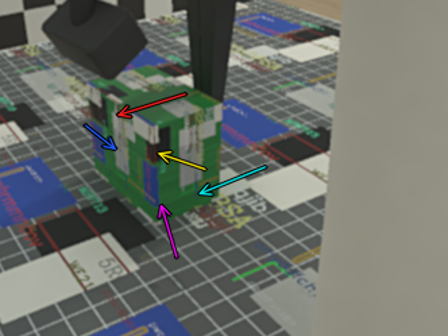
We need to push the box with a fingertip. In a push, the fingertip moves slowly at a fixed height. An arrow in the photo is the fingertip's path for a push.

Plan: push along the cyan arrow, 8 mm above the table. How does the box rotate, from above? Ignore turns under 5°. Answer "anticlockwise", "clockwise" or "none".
clockwise
